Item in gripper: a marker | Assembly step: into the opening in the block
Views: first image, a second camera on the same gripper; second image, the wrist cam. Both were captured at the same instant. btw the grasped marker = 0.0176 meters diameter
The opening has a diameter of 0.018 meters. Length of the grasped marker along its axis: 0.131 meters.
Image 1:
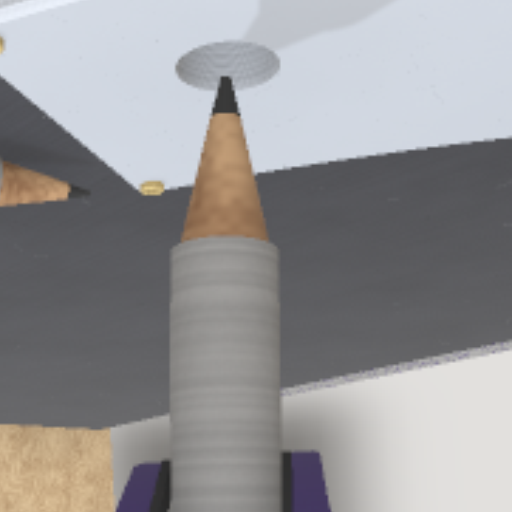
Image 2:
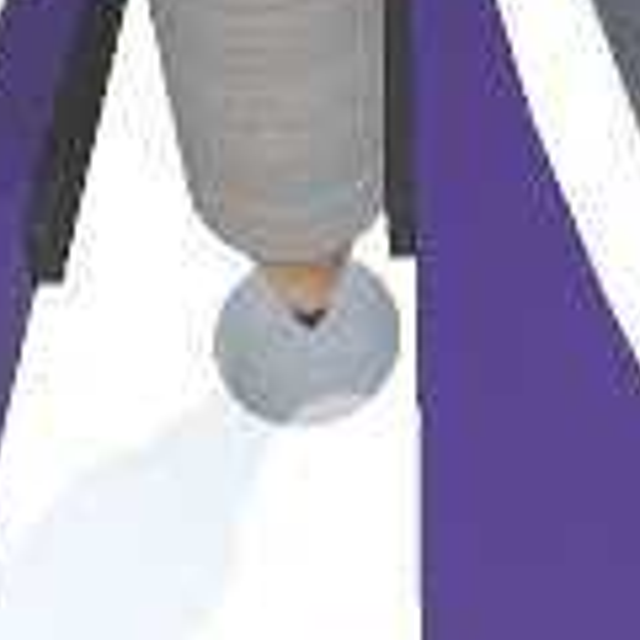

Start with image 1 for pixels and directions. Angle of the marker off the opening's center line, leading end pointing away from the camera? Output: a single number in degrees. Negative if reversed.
-1

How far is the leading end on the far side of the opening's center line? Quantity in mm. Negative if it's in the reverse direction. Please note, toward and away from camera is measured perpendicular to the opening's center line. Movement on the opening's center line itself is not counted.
1

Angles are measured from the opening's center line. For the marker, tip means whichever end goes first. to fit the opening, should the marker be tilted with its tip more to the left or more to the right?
left

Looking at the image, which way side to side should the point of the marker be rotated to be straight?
Left

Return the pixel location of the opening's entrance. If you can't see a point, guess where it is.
(227, 67)

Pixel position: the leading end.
(225, 77)

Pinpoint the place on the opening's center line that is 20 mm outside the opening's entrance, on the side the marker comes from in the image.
(233, 172)

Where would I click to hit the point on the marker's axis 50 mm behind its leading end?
(225, 361)

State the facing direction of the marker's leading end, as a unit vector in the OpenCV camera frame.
[-0.02, -1.00, 0.08]

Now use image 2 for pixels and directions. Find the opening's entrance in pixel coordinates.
(307, 336)

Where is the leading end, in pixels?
(310, 320)

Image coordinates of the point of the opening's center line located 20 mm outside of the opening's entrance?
(283, 250)

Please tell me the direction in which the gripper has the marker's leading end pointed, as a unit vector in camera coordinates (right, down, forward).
[-0.02, 0.57, 0.82]

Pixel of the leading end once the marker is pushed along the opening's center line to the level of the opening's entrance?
(312, 327)

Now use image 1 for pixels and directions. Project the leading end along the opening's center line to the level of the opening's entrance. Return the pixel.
(225, 70)

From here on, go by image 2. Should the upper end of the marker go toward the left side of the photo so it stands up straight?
Yes

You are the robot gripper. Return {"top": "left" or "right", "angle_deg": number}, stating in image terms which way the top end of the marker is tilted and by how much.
{"top": "right", "angle_deg": 3}
